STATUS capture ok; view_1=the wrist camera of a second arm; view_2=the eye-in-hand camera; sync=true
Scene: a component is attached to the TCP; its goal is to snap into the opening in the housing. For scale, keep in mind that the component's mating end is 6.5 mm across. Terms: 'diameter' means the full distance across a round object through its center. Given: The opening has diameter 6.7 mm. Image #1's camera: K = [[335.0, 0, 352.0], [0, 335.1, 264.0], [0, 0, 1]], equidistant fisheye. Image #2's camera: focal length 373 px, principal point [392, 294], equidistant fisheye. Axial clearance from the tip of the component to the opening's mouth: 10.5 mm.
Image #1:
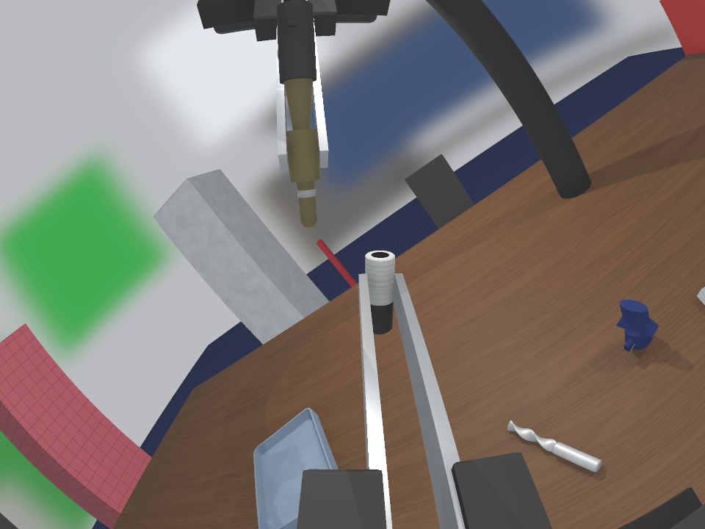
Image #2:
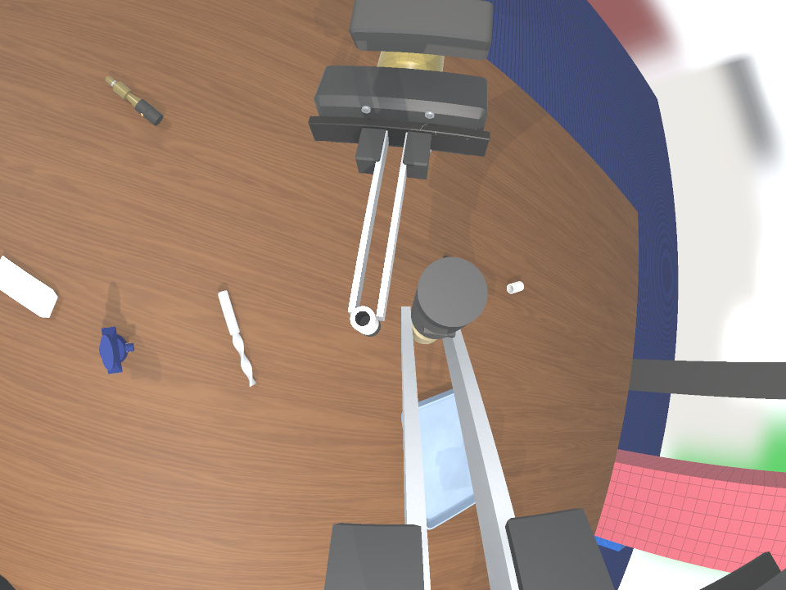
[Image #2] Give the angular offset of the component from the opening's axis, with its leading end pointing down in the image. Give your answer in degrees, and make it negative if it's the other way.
0
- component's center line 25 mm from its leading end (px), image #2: [426, 326]
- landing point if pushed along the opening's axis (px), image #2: [421, 335]

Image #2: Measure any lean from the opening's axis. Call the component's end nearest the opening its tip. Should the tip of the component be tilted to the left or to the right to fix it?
The tip should be tilted to the right.

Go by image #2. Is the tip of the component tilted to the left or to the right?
The tip is tilted to the left.
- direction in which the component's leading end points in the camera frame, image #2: [0.01, 0.19, 0.98]
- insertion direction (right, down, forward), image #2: [0.05, 0.19, 0.98]
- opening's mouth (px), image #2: [362, 318]
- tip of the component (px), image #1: [309, 225]

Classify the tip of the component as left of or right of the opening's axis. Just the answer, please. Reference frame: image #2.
right

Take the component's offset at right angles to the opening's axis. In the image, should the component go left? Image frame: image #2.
Yes
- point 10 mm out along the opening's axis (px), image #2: [359, 315]
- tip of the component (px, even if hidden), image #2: [421, 332]

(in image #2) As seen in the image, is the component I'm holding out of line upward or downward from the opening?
downward

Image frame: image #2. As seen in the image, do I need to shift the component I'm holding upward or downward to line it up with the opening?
upward
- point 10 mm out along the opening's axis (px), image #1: [380, 228]
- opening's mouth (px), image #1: [380, 254]
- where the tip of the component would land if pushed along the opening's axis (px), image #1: [310, 252]
